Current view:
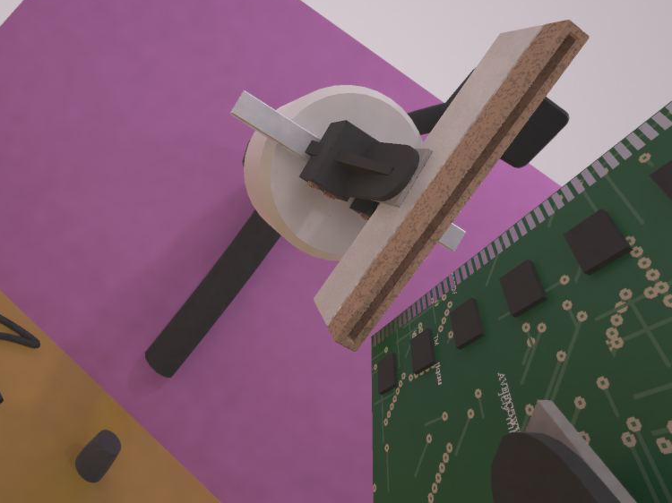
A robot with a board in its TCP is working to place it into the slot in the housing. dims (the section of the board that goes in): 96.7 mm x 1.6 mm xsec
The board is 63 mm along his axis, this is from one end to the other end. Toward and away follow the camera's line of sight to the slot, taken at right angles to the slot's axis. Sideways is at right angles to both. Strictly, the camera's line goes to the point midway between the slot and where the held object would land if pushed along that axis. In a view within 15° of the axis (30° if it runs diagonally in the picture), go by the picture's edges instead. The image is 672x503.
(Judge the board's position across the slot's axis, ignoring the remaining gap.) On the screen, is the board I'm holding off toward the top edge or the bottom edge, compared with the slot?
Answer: bottom

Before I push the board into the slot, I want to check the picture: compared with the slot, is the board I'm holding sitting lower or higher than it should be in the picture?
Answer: lower

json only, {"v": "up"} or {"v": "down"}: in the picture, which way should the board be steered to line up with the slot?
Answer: {"v": "up"}

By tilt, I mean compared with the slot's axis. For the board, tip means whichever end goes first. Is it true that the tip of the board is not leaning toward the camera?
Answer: Yes

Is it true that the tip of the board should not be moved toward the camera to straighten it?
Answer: No

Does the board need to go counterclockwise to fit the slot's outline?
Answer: No

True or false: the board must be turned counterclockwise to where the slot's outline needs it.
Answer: False

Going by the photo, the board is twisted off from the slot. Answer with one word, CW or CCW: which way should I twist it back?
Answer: CW

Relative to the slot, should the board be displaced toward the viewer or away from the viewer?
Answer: Away from the viewer

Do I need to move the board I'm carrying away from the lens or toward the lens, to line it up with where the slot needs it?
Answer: I need to move it away from the lens.

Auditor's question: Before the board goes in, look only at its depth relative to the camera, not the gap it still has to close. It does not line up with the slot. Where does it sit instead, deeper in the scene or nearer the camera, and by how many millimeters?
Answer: Nearer the camera, 5.2 mm

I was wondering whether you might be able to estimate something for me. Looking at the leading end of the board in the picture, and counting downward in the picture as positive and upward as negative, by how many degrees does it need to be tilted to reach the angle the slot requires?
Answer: +32°

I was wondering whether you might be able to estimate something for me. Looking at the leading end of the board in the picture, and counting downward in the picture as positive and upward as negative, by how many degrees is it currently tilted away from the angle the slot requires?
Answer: -32°
